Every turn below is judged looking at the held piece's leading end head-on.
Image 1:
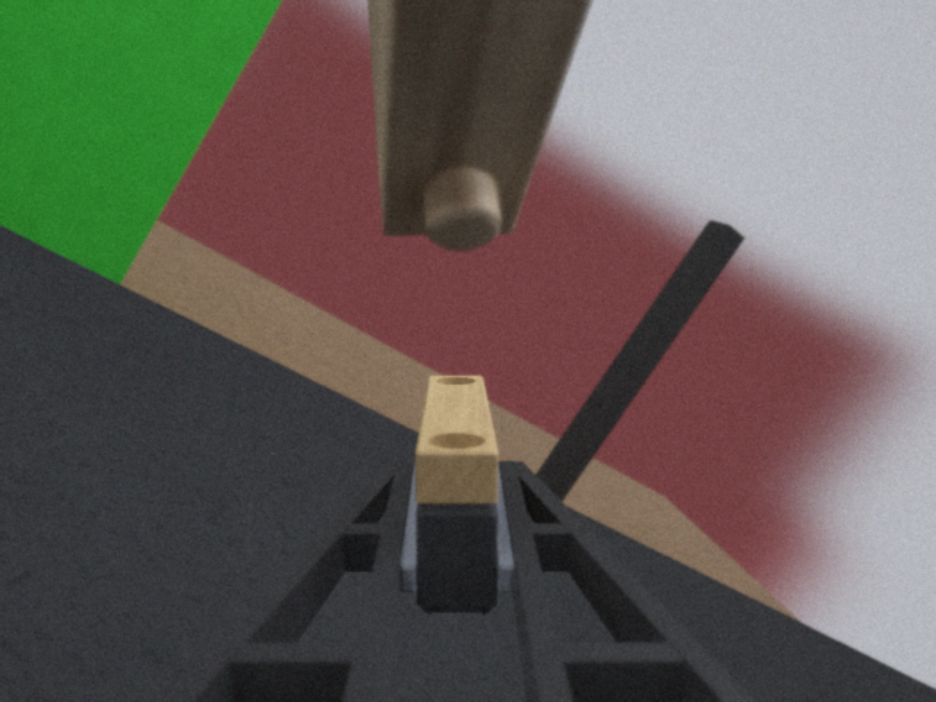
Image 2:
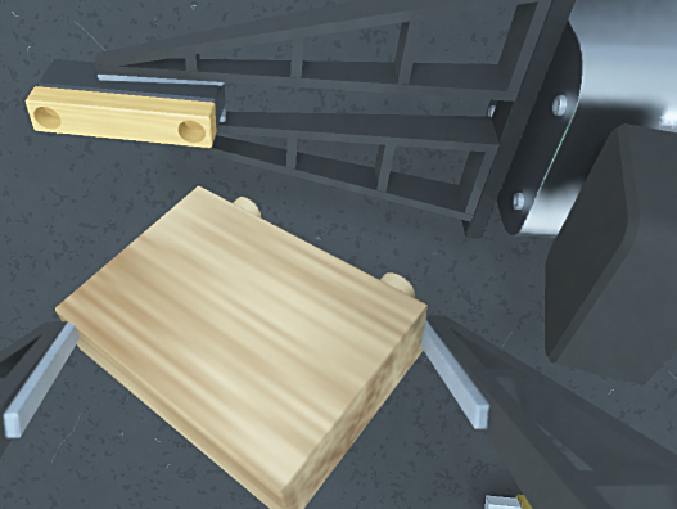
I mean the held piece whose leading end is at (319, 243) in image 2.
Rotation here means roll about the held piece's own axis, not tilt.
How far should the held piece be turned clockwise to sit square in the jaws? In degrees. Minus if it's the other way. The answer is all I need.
-11.9
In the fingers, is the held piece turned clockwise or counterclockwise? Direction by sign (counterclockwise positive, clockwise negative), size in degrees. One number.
-11.9
